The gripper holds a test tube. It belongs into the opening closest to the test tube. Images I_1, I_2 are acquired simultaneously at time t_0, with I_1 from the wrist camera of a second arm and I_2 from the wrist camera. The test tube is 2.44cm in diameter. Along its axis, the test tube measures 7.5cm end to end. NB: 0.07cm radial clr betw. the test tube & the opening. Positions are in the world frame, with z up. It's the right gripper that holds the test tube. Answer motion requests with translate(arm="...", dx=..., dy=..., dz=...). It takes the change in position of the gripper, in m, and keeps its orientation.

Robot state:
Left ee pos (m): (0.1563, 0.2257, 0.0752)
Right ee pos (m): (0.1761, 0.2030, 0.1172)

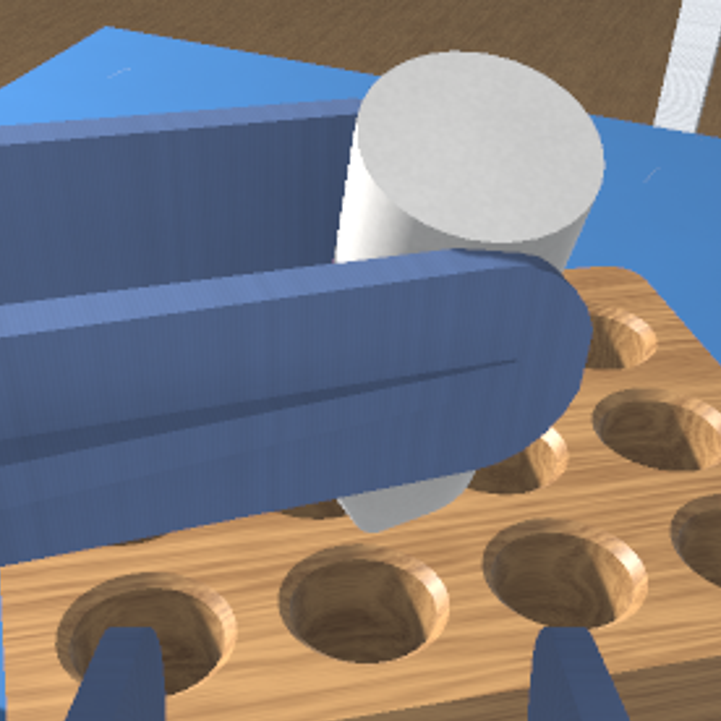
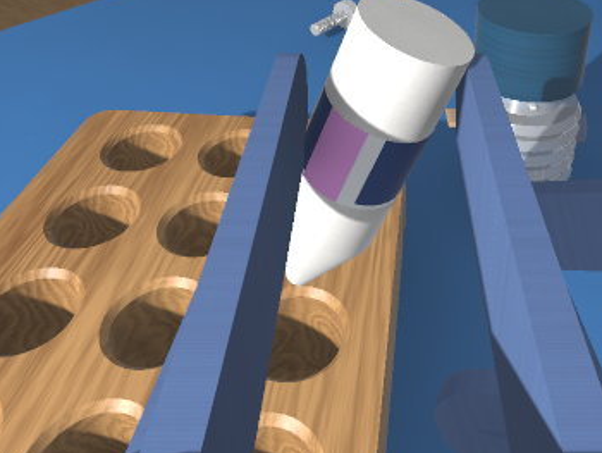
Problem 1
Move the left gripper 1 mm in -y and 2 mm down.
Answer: translate(arm="left", dx=0.0000, dy=-0.0010, dz=-0.0020)

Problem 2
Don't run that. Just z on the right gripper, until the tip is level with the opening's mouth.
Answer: translate(arm="right", dx=0.0000, dy=0.0000, dz=-0.0212)
